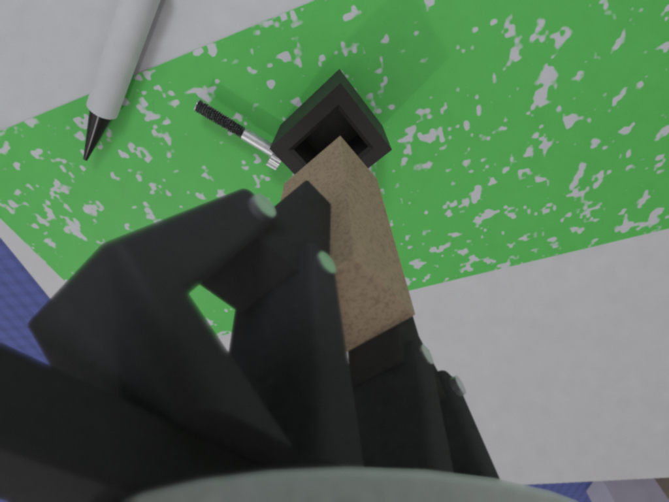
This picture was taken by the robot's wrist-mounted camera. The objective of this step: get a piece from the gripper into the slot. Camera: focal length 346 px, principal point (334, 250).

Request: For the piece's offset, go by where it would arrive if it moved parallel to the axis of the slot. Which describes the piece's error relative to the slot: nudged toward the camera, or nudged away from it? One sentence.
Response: It's nudged toward the camera.
